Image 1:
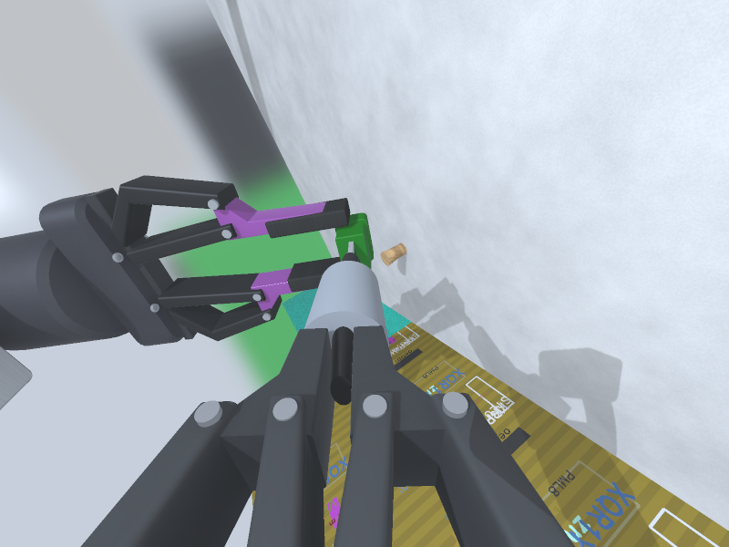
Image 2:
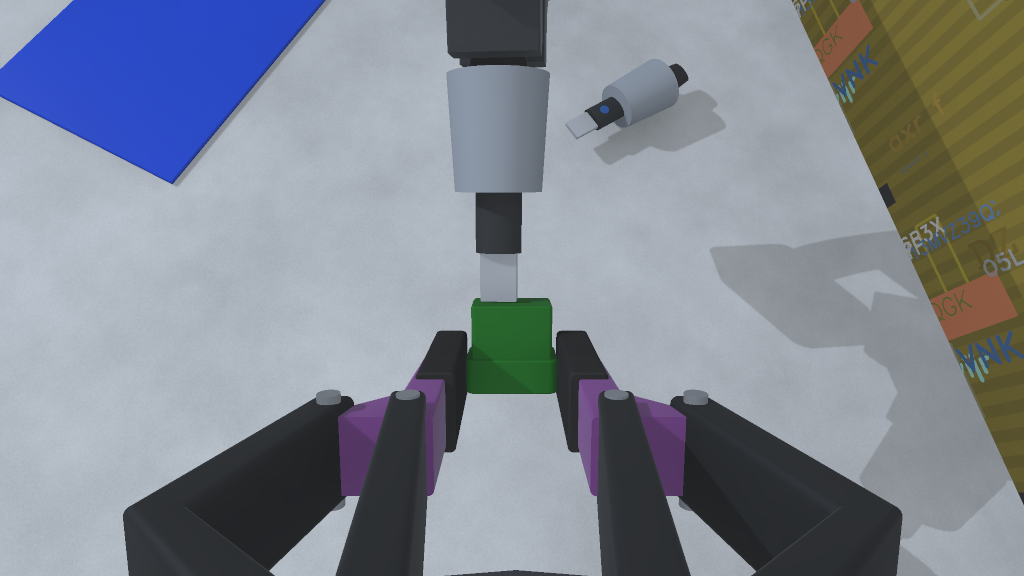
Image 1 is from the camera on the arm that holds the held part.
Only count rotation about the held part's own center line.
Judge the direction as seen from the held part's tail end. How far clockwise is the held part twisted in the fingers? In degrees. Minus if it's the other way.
0.0
